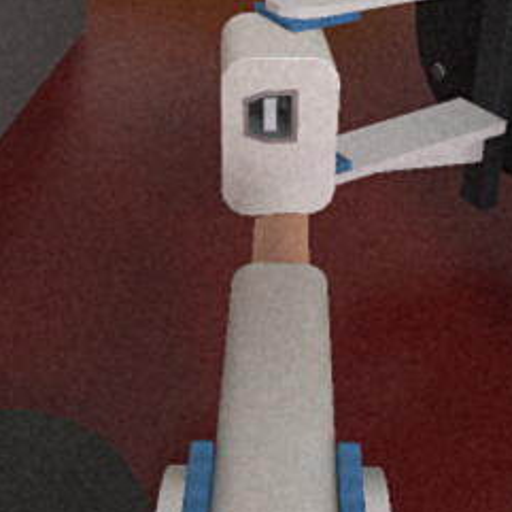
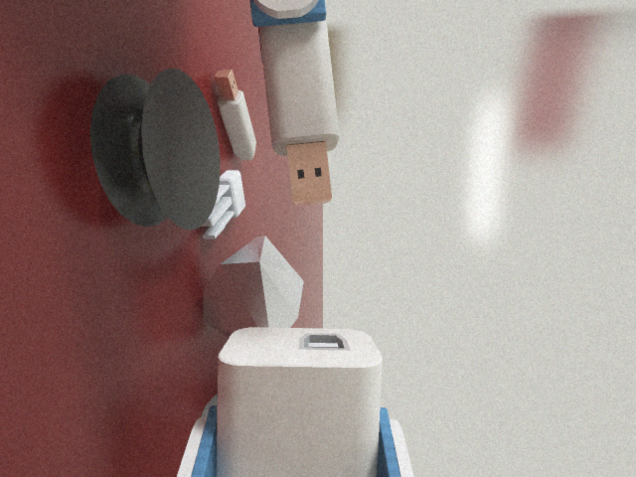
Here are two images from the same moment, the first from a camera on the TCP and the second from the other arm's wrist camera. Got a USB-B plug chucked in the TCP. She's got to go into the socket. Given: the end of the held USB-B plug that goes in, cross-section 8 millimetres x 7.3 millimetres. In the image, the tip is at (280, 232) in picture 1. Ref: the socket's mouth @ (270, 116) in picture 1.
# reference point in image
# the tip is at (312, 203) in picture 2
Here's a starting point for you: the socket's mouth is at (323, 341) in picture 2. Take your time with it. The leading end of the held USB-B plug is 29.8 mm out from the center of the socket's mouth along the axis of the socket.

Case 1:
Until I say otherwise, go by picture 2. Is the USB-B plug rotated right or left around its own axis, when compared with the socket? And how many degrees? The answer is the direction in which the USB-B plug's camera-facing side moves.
0 degrees
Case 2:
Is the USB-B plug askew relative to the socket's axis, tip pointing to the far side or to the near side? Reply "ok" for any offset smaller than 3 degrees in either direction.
Near side
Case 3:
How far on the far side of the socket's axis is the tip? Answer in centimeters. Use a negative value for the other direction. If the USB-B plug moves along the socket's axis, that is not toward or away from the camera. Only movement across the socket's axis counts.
0.00
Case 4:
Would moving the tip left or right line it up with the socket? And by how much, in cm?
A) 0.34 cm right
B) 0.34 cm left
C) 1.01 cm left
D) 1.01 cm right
A
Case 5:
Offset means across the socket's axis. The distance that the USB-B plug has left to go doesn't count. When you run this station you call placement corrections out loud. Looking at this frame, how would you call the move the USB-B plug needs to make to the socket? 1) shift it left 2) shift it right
2
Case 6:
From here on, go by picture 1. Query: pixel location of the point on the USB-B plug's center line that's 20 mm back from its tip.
(277, 353)
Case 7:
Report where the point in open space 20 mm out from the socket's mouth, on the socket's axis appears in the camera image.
(277, 175)
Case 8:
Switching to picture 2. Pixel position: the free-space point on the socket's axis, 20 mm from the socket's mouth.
(326, 250)
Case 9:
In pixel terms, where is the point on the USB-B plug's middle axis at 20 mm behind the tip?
(301, 110)
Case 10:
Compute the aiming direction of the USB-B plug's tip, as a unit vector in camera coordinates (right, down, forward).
[0.11, 0.99, -0.02]
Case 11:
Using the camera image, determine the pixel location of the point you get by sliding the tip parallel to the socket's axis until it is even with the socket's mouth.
(307, 340)
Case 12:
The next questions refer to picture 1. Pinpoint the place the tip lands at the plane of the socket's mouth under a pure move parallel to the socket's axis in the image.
(269, 133)
